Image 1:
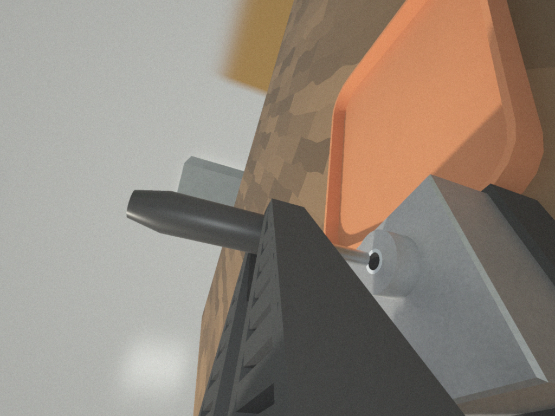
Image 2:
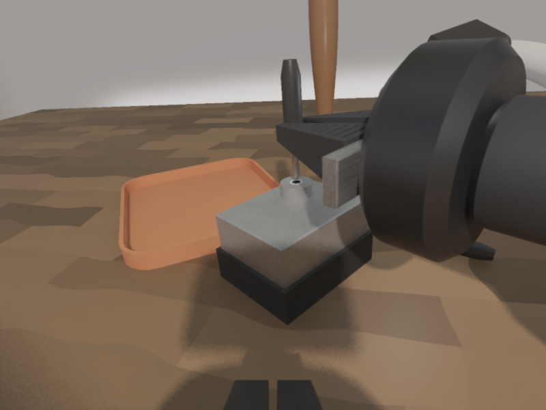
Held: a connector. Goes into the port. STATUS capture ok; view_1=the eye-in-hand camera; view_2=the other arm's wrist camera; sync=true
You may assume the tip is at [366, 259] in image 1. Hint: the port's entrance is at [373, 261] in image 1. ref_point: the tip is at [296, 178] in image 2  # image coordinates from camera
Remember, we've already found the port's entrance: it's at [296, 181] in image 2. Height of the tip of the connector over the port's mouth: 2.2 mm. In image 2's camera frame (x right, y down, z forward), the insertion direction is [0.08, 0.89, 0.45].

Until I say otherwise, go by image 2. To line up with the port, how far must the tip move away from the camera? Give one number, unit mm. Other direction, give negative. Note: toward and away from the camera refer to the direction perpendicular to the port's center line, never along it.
0

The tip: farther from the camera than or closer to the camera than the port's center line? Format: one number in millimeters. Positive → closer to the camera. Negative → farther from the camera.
0

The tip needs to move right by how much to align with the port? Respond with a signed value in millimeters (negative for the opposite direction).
0
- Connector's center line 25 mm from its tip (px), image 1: [277, 238]
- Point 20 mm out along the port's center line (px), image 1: [304, 244]
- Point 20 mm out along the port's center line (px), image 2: [294, 145]
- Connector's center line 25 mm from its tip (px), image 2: [293, 131]
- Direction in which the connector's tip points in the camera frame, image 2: [0.08, 0.89, 0.45]
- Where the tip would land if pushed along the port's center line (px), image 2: [296, 181]
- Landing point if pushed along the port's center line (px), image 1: [374, 261]
